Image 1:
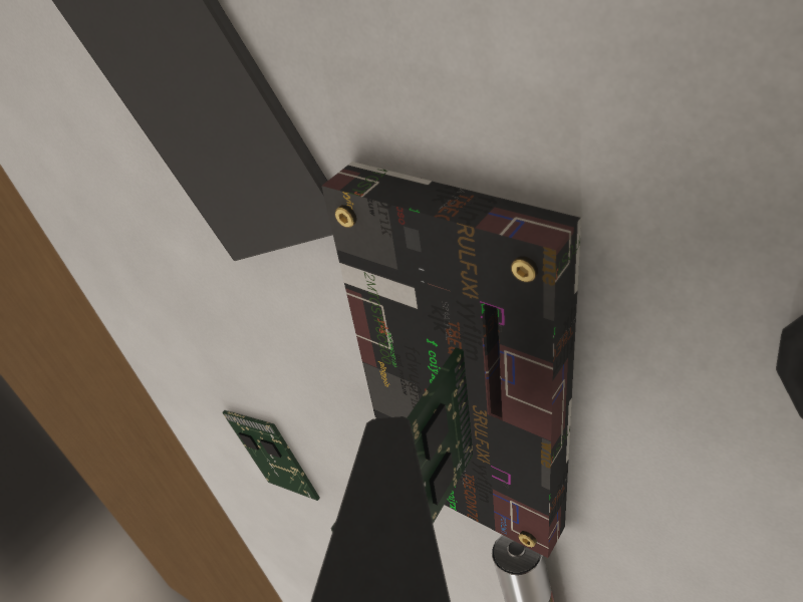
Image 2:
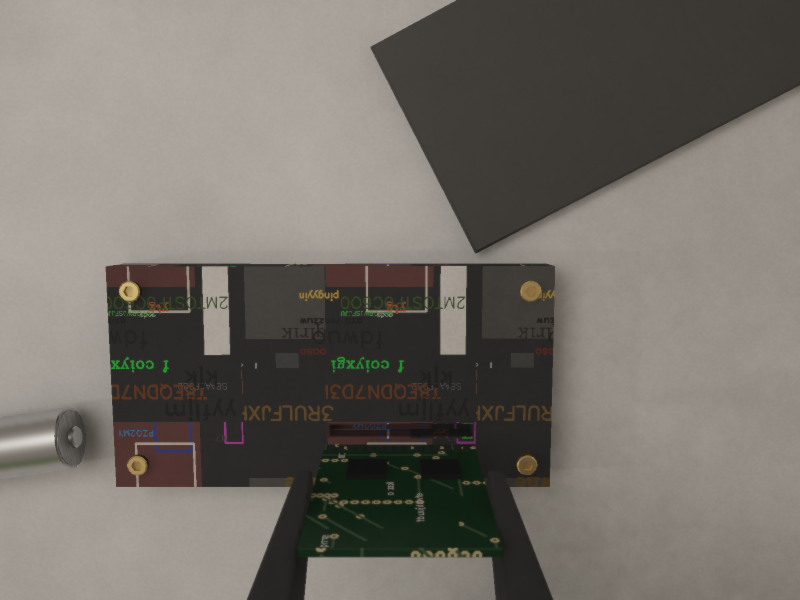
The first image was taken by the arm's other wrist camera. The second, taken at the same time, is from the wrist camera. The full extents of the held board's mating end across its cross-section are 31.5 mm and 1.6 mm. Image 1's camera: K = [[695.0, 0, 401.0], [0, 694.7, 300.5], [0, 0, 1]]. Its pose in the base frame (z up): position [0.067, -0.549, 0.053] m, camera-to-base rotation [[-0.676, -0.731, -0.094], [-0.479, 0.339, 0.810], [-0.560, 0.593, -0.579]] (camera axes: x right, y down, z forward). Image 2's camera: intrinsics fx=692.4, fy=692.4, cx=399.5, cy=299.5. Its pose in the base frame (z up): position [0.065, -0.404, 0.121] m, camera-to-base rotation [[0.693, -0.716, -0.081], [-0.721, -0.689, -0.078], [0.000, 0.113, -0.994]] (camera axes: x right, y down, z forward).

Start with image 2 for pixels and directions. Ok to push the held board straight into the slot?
Not yet. Tilt the held board's tail end 4 degrees nearer to the camera, pivoting on its leading end. Then guide it straight in.
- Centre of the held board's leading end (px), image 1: (465, 404)
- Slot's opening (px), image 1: (492, 365)
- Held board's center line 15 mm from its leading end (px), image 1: (429, 461)
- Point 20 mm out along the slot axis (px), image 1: (442, 433)
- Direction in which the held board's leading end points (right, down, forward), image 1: [0.50, -0.61, 0.62]
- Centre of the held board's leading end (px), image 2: (399, 447)
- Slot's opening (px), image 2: (401, 430)
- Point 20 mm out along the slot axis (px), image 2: (401, 461)
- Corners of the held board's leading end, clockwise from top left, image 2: (325, 443), (474, 443), (474, 451), (325, 451)
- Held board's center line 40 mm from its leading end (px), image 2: (400, 549)
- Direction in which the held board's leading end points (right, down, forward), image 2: [0.00, -0.19, 0.98]
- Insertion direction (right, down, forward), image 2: [0.00, -0.11, 0.99]
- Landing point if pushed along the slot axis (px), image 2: (399, 431)
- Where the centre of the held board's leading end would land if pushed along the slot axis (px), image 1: (493, 366)
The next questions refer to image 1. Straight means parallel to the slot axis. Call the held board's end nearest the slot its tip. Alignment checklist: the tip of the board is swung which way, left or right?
left
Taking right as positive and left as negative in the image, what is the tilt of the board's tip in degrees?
-4°
